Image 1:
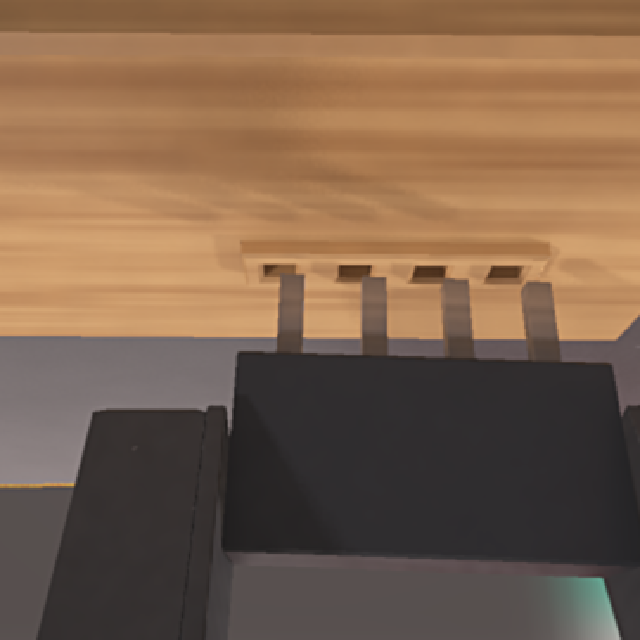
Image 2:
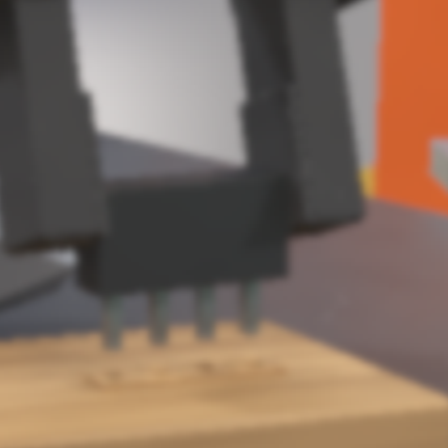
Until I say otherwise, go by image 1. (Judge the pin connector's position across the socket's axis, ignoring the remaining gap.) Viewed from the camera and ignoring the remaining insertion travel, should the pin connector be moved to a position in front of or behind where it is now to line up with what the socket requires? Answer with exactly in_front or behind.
behind
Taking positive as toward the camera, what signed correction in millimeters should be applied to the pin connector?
-4.0 mm
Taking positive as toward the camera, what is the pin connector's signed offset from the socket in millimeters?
+4.0 mm
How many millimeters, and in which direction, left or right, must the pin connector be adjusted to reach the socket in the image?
2.1 mm, left
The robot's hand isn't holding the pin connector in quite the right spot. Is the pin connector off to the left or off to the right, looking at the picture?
It's off to the right.
